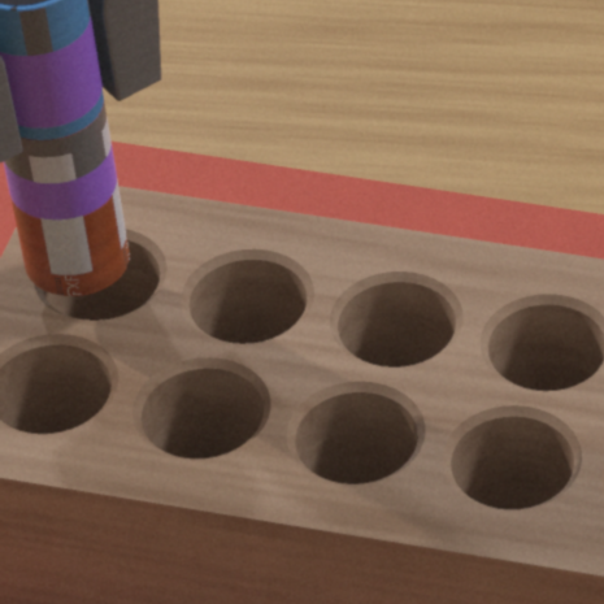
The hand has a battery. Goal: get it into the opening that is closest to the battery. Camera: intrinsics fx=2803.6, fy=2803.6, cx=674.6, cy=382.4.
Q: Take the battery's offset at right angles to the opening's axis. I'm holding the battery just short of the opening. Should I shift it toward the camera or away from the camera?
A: I should shift it away from the camera.
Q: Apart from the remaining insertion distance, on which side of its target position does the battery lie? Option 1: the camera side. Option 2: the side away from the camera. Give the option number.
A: 1
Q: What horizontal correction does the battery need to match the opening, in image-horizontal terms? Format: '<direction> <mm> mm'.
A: right 4 mm
